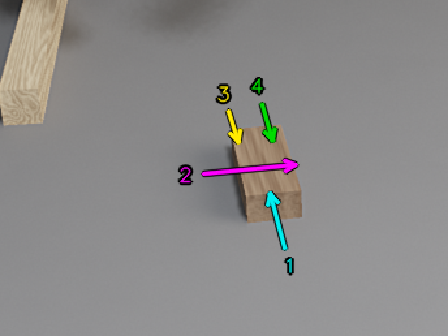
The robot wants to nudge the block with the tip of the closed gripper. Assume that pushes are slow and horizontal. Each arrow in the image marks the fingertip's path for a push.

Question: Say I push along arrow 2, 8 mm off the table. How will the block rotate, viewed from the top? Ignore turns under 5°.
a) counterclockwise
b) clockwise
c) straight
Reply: b
